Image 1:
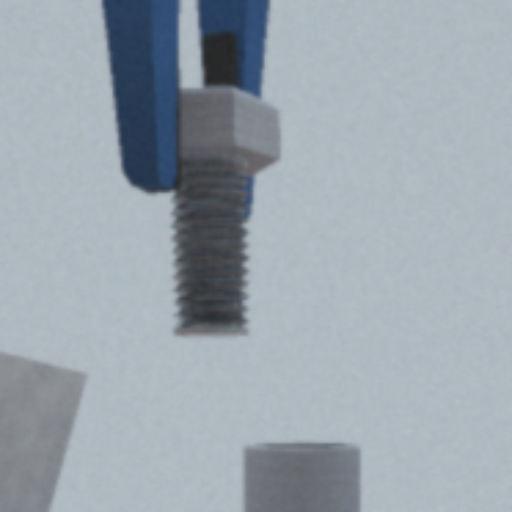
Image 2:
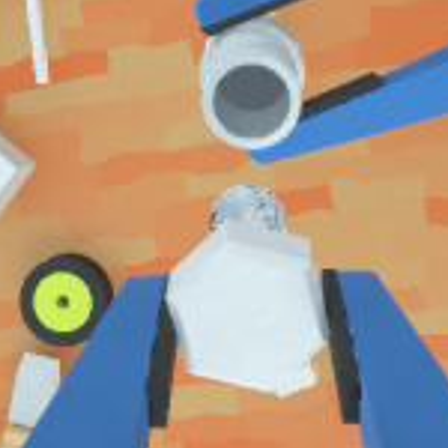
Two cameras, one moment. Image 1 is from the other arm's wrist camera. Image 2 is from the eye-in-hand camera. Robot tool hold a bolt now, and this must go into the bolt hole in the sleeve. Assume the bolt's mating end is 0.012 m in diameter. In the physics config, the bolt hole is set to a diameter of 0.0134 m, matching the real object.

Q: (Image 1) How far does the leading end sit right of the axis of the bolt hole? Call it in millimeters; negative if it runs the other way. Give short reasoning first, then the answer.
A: Leading end at (211, 335), bolt hole at (301, 444)
Gap along the axis ≈ 16.4 mm
Pushed straight in, it lands at (212, 443)
Its miss has a component of 89.6 px left
Scale that way ≈ 6.75 px/mm
Offset = 89.6 / 6.75 = 13.3 mm
So: -13.3

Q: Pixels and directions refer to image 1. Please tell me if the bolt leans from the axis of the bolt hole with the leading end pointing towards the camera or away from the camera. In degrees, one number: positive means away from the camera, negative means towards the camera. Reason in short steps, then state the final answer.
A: If it were straight, the bolt would be seen about 94° from end-on
It's seen about 94° from end-on
Its tail end leans 94 - 94 = 0°
So: 0

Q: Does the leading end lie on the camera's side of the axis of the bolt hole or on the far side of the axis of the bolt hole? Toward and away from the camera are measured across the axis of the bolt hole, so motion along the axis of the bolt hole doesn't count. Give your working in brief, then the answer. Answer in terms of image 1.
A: Image 1: leading end at (211, 335), bolt hole at (301, 444)
Image 2: leading end at (247, 218), bolt hole at (251, 102)
Let g be the gap along the axis, d the offset away from image 1's camera, and s the offset to the right in image 1
s ≈ -13.3 mm
In image 1 it looks 16.6 mm out along the axis: 1.0 g + 0.05 d = 16.6
In image 2 it looks -0.3 mm across the axis (right is positive): -0.92 d - 0.4 s = -0.3
Solving: g = 16.3 mm, d = 6.1 mm
So: far side

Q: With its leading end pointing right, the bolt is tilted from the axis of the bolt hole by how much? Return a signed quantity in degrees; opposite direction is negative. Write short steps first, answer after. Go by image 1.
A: Leading end at (211, 335)
30 mm back along its center line: (208, 135)
If it were straight, that would be at (210, 136)
The difference has a component of 2.0 px left
At about 6.65 px/mm, that's 2.0 / 6.65 = 0.3 mm
Its tail end leans asin(0.3 / 30) = 1° that way, so its leading end points right
So: 1
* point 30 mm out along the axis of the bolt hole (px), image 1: (301, 238)
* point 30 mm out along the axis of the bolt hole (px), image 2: (250, 157)
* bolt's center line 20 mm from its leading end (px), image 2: (248, 272)
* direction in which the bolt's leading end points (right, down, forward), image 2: [-0.01, -0.25, 0.97]
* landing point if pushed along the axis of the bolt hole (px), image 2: (248, 183)

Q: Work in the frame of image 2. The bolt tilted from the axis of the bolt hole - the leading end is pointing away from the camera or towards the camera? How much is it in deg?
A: 0 degrees
